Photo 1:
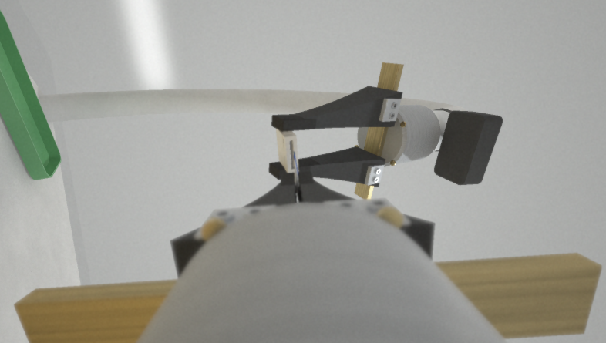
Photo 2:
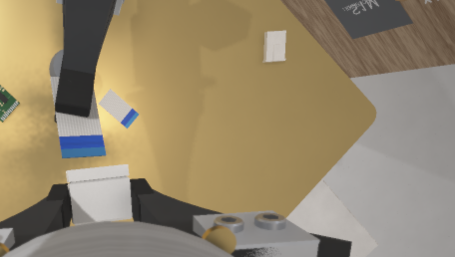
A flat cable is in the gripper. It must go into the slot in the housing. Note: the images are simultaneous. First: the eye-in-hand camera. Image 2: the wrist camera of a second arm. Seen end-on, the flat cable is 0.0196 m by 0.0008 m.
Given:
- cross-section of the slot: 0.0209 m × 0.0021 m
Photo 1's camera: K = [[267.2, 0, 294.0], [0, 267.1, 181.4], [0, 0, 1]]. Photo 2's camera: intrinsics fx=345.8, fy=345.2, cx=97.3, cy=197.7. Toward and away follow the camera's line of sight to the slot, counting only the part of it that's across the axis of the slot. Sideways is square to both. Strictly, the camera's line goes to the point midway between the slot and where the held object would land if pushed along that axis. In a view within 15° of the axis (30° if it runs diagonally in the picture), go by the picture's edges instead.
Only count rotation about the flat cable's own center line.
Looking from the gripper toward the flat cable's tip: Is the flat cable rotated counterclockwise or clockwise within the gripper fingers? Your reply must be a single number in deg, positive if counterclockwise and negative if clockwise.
+5
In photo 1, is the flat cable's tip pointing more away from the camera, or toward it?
Away
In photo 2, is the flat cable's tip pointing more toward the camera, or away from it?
Toward
